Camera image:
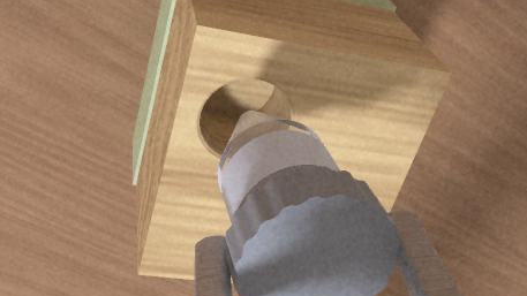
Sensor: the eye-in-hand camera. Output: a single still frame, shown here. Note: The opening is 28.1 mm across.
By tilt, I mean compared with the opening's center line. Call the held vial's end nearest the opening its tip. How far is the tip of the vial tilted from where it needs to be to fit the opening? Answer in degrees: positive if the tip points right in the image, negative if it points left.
-4°
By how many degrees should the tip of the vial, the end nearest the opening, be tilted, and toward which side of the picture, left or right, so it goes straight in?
4° to the right
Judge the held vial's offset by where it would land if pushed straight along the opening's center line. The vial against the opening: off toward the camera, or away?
toward the camera
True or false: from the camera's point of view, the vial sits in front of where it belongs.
True
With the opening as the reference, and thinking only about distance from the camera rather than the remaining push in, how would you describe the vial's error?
Closer to the camera than the target
